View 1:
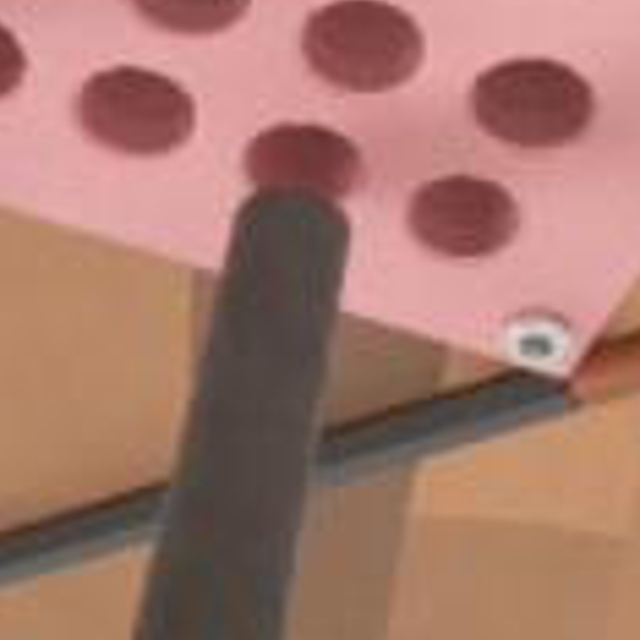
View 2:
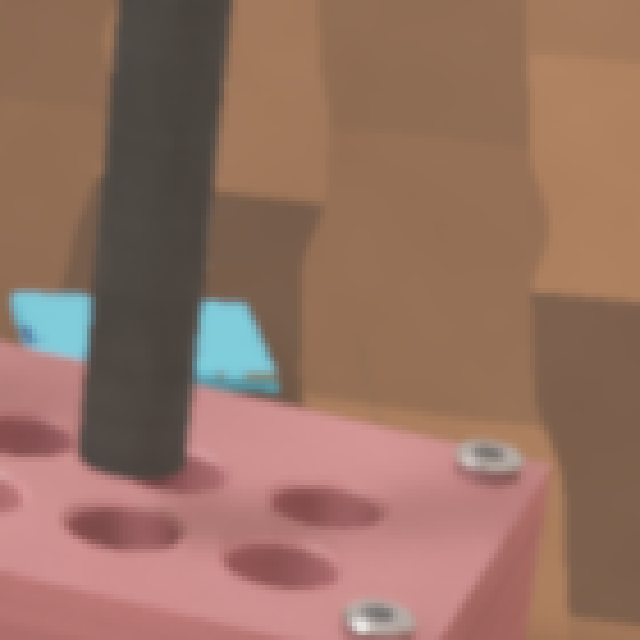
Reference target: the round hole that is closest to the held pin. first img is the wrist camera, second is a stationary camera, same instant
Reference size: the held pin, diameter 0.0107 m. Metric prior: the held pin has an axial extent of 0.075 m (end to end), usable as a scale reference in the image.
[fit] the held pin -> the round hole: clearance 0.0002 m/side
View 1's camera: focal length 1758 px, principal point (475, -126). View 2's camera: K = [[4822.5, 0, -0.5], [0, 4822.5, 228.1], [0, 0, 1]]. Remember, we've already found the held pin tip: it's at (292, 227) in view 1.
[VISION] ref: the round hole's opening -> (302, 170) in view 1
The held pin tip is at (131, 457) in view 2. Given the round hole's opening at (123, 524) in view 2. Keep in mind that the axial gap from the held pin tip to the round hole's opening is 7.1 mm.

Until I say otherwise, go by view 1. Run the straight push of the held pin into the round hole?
Yes. It's lined up and straight, so guide it straight in.
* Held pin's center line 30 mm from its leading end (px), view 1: (230, 527)
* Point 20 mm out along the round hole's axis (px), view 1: (272, 344)
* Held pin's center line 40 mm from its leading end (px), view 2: (169, 63)
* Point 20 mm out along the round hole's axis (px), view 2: (146, 332)
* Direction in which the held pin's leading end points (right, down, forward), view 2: [-0.08, 0.93, 0.36]
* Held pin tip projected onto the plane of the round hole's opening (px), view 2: (123, 524)
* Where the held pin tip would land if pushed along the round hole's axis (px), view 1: (302, 170)

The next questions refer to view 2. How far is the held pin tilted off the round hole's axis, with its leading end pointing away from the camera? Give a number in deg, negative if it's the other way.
1
